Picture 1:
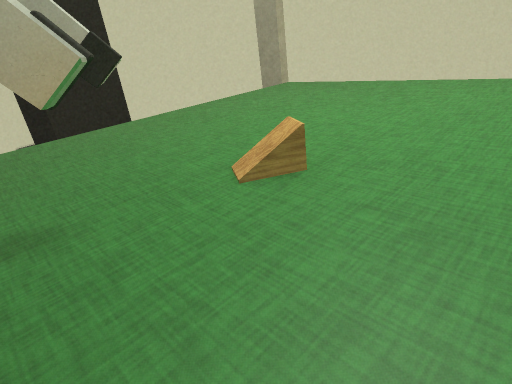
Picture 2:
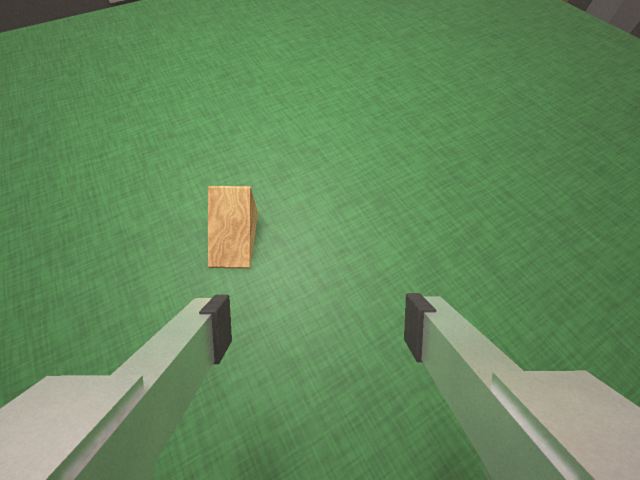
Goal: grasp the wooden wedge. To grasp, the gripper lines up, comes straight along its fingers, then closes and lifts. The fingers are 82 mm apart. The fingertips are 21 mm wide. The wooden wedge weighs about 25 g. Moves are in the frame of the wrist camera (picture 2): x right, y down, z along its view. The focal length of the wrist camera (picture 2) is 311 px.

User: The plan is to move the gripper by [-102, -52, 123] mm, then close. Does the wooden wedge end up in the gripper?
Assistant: No
